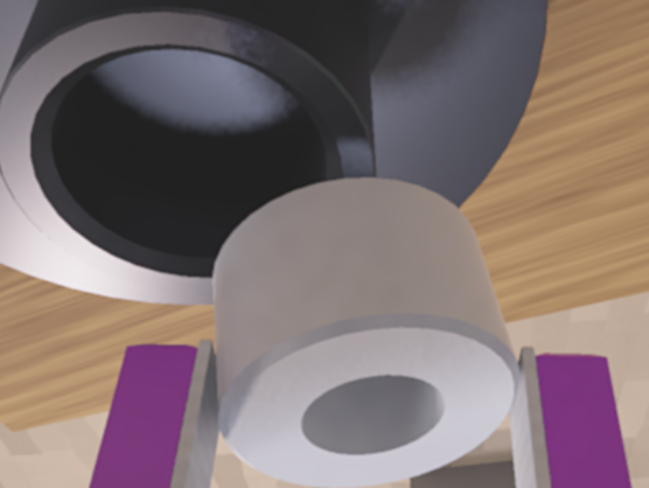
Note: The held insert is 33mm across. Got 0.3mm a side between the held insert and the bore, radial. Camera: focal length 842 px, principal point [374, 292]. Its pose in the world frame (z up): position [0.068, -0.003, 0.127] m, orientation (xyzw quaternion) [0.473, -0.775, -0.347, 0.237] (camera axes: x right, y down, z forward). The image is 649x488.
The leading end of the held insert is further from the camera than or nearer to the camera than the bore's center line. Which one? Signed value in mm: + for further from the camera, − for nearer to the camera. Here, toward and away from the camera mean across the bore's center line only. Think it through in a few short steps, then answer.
Leading end at [348, 278], bore at [190, 177]
Gap along the axis ≈ 10.3 mm
Pushed straight in, it lands at [347, 220]
Its miss has a component of 31.5 px further from the camera
Scale that way ≈ 5.74 px/mm
Offset = 31.5 / 5.74 = 5.5 mm
Answer: 5.5
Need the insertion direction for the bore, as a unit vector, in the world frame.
[0.00, 0.00, -1.00]
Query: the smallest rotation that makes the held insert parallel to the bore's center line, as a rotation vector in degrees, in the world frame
[-6, 3, 0]
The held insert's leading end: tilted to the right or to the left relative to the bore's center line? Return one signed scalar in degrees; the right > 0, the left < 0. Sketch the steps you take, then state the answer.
Leading end at [348, 278]
20 mm back along its center line: [373, 416]
If it were straight, that would be at [352, 418]
The difference has a component of 21.1 px to the right
At about 9.18 px/mm, that's 21.1 / 9.18 = 2.3 mm
Its tail end leans asin(2.3 / 20) = 7° that way, so its leading end points to the left
Answer: -7
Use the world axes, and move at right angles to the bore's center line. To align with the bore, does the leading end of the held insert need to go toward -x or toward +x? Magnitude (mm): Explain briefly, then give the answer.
Move to the right ≈ -20.0 mm, along [-0.56, -0.83, 0.00]
Move further from the camera ≈ -5.5 mm, along [-0.83, 0.56, 0.00]
x: -20.0 × -0.56 + -5.5 × -0.83 = 15.8 mm
Answer: +x, 15.8 mm
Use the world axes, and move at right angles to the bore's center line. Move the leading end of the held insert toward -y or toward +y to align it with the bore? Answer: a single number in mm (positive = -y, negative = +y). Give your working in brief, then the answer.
Move to the right ≈ -20.0 mm, along [-0.56, -0.83, 0.00]
Move further from the camera ≈ -5.5 mm, along [-0.83, 0.56, 0.00]
y: -20.0 × -0.83 + -5.5 × 0.56 = 13.5 mm
Answer: -13.5
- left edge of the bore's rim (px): [49, 166]
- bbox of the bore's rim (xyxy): [47, 60, 326, 268]
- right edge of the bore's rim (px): [326, 187]
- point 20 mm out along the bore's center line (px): [171, 301]
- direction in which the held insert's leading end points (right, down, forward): [-0.15, -0.75, 0.64]
